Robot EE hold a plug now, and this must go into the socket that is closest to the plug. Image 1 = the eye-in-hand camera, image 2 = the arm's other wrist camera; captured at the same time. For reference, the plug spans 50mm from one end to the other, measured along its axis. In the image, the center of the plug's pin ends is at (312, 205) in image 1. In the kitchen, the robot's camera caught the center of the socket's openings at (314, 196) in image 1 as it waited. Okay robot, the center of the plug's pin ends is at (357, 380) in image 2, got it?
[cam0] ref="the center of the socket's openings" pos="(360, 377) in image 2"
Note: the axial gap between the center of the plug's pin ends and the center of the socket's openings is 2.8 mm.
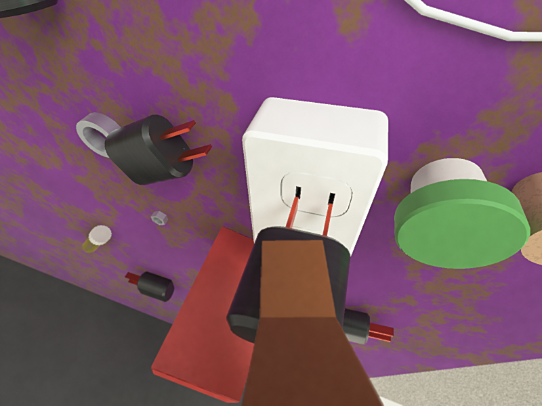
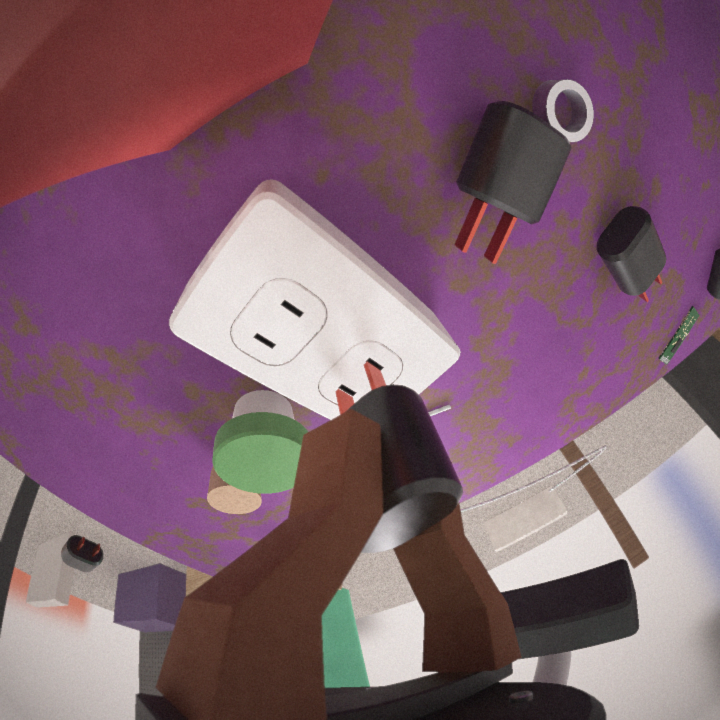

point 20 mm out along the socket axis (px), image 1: (303, 238)
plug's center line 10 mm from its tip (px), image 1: (307, 225)
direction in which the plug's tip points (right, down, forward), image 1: [0.28, -0.73, 0.62]
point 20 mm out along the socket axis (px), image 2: (375, 423)
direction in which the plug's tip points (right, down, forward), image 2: [-0.18, -0.58, 0.79]
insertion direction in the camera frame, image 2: [-0.20, -0.59, 0.78]
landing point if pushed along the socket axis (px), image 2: (356, 374)
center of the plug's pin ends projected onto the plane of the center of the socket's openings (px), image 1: (314, 199)
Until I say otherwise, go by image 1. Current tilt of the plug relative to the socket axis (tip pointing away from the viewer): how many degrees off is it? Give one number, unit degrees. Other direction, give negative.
-1
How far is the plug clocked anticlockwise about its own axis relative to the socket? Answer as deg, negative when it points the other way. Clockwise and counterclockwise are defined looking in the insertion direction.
0
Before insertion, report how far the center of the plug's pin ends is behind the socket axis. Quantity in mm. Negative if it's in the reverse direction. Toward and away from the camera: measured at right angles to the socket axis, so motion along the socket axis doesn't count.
2
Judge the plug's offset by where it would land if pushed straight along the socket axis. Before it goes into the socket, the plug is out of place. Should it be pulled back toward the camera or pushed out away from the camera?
Pulled back
